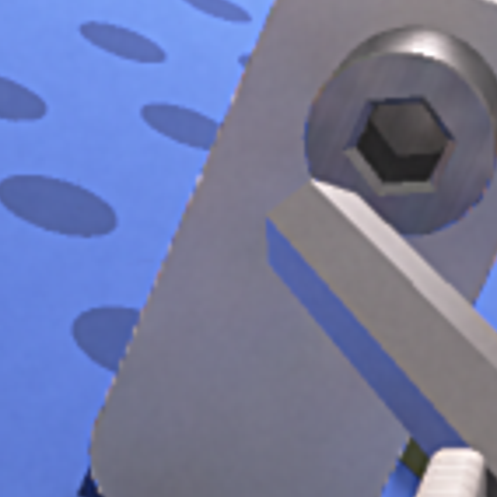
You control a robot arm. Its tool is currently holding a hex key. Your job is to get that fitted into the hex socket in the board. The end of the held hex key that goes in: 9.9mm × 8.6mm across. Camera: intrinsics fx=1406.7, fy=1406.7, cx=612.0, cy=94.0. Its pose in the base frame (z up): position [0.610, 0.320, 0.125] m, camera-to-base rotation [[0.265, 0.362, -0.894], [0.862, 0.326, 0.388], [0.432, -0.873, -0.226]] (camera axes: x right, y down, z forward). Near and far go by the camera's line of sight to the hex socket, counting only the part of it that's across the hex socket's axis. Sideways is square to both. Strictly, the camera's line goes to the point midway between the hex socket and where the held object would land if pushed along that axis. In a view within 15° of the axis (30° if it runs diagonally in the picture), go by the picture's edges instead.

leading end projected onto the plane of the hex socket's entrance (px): (362, 139)
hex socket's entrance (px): (400, 146)

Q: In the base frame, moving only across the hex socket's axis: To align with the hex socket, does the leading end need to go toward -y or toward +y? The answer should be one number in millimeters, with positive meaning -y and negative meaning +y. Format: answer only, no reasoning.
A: -4

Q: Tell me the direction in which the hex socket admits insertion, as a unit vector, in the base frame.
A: [-0.96, 0.29, 0.00]

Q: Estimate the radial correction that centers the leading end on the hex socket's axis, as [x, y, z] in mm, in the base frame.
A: [1.2, 3.9, 1.1]
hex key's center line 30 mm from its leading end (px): (465, 393)
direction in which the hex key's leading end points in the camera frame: [-0.55, -0.34, 0.76]
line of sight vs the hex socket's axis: 19°
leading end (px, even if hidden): (309, 225)

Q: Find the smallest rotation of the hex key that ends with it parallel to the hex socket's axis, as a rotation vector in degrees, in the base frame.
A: [2, 6, -34]
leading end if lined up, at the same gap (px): (355, 233)
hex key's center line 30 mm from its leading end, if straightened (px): (220, 371)
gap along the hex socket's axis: 28 mm
